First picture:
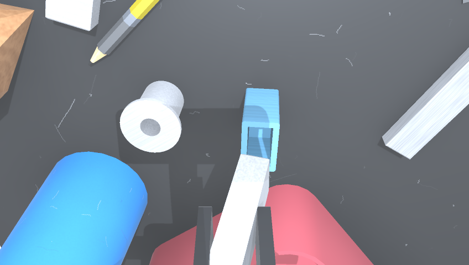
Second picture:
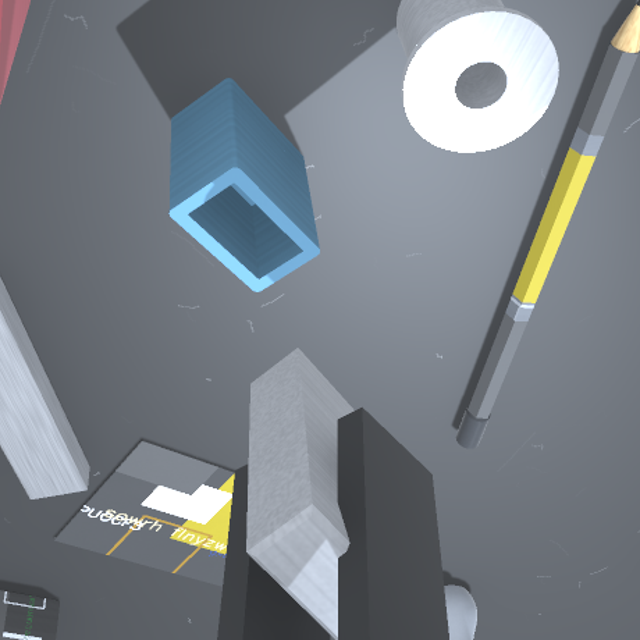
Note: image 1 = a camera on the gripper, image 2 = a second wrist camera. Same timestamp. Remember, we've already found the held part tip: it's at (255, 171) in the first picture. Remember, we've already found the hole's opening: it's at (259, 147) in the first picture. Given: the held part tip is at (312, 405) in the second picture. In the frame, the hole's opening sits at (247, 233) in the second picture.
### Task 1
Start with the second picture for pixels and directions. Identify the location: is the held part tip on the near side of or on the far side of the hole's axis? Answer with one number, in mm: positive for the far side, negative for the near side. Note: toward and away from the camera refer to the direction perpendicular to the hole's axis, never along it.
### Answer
10.8

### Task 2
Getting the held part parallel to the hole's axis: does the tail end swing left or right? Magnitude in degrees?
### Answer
1 degree right

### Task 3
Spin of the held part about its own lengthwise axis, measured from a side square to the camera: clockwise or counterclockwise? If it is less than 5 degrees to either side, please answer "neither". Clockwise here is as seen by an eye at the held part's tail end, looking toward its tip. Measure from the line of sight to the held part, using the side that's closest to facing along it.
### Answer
Counterclockwise

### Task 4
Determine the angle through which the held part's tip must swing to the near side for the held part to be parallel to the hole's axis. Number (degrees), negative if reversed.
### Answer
22

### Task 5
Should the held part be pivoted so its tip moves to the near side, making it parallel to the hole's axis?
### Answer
Yes

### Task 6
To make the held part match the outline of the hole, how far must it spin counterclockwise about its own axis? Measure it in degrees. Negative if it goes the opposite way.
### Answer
-1
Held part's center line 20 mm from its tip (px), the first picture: (242, 220)
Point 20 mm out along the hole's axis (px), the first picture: (258, 175)
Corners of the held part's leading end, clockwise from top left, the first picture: (243, 154), (267, 158), (267, 186), (245, 182)
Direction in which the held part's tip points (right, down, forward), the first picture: [0.26, -0.76, 0.59]
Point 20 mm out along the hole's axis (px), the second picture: (252, 304)
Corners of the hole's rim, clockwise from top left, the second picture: (187, 214), (234, 182), (303, 251), (258, 279)
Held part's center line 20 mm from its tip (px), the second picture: (319, 467)
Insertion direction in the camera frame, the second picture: [-0.12, -0.64, 0.75]
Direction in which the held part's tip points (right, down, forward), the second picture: [-0.07, -0.32, 0.94]
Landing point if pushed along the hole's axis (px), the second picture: (293, 271)
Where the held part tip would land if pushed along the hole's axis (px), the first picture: (258, 121)
